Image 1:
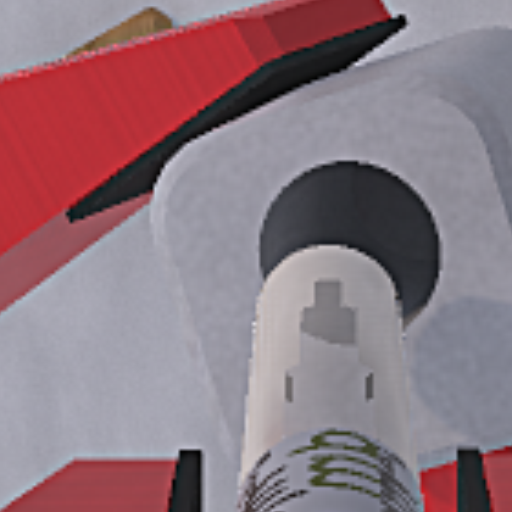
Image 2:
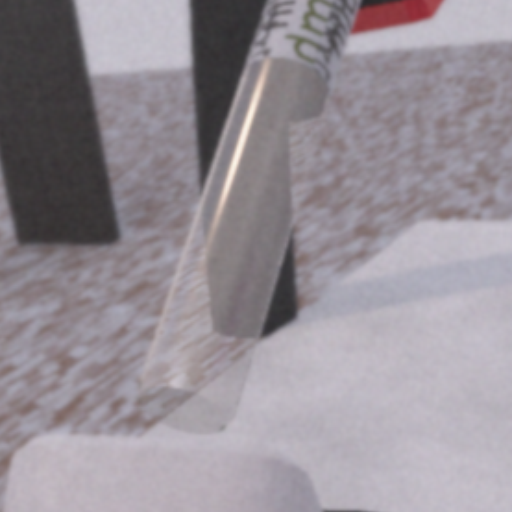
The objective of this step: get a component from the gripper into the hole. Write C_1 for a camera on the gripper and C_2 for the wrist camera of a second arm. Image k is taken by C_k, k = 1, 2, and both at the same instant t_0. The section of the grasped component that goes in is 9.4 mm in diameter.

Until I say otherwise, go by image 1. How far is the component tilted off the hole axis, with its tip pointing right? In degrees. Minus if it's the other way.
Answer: -11
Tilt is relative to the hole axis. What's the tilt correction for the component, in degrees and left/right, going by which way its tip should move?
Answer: 11° right
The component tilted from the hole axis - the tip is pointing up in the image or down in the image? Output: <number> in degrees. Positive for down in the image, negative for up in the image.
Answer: -5
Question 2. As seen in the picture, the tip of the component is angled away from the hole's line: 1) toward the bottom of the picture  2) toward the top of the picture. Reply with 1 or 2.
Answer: 2
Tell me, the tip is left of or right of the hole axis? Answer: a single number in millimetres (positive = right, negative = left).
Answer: 0
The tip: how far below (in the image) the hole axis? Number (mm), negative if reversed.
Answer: 3
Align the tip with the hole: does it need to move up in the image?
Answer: Yes
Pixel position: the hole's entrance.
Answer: (349, 253)
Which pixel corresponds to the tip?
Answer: (328, 312)
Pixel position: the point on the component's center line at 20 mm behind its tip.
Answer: (329, 405)
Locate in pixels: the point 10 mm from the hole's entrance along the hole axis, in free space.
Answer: (321, 278)
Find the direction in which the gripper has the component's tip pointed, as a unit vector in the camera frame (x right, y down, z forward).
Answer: [-0.02, -0.12, 0.99]
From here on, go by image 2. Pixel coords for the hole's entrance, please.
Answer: (150, 480)
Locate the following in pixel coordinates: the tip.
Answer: (183, 411)
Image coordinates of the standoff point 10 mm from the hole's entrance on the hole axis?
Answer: (162, 378)
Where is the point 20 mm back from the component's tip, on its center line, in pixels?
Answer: (239, 236)
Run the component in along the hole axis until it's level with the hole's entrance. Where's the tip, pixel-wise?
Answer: (175, 477)
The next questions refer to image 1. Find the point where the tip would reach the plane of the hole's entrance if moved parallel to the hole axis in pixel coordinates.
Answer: (346, 294)
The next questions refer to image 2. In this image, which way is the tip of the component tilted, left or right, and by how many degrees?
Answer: Left, 10 degrees
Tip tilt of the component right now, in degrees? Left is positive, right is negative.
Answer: +10°
